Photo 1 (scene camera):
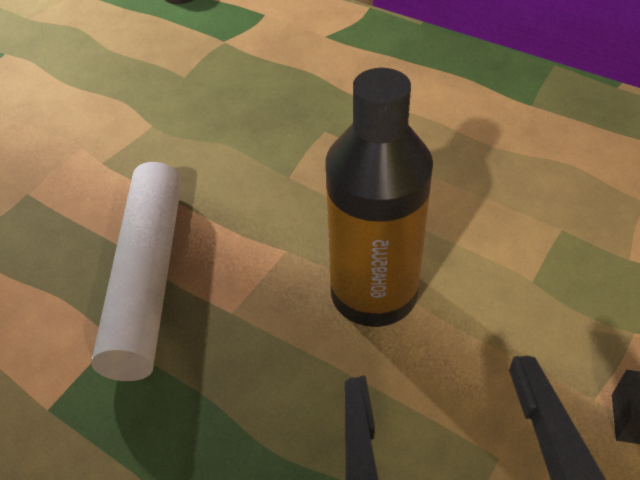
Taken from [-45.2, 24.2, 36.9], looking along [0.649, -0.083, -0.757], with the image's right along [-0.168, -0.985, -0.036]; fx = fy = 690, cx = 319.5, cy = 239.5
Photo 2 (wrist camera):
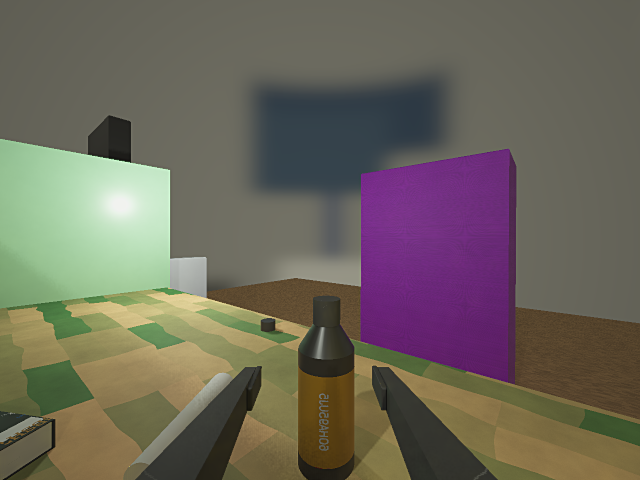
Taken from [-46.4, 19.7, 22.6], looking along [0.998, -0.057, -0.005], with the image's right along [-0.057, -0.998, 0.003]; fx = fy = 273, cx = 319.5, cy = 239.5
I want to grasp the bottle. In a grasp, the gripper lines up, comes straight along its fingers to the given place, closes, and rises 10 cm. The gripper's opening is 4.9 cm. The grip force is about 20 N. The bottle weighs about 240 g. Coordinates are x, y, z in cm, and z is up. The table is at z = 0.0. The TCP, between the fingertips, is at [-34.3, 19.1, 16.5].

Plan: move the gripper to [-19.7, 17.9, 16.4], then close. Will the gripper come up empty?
Yes.

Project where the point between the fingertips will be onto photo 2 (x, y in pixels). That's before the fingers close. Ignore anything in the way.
[322, 301]
